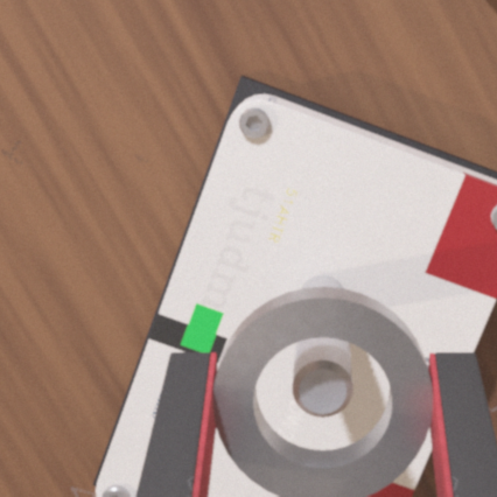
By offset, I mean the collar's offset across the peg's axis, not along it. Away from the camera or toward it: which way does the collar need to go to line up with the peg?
away

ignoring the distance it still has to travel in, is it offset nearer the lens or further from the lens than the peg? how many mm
nearer the lens, 2.0 mm

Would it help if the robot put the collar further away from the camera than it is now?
Yes
